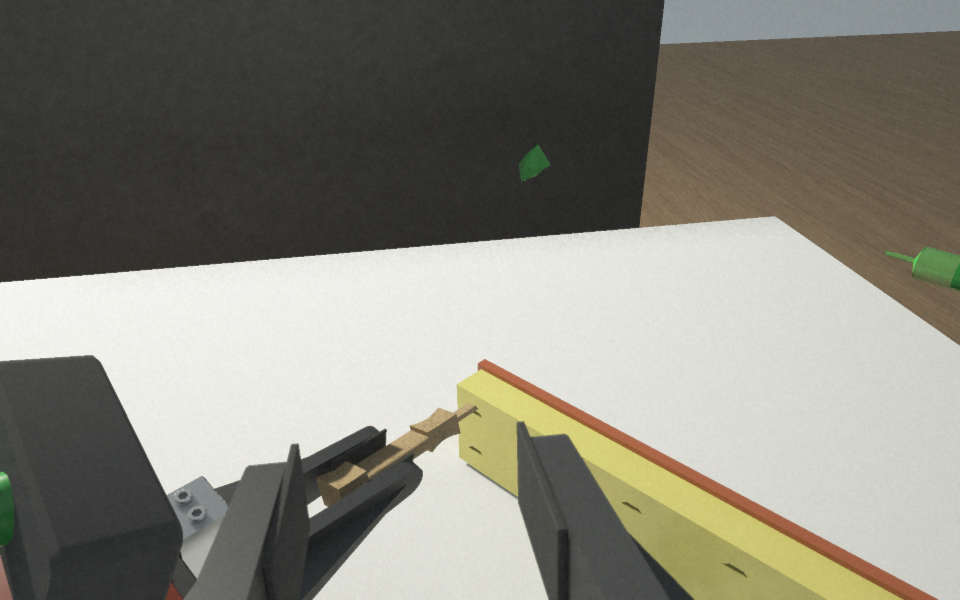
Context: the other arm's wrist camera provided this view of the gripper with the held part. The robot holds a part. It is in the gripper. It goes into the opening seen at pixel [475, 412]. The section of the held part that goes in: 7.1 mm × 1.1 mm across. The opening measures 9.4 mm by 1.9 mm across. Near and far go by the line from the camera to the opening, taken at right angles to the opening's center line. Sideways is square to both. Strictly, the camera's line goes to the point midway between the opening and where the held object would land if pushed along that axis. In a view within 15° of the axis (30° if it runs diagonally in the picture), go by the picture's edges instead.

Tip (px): (472, 405)
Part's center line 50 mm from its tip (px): (368, 473)
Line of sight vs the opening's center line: 56°
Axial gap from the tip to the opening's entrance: 8.6 mm
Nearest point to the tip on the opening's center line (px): (460, 422)
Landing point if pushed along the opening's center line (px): (487, 395)
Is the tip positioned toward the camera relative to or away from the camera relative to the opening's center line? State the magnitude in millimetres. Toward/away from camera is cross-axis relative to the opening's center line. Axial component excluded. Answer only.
Toward, 13.8 mm
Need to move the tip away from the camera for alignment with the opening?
Yes
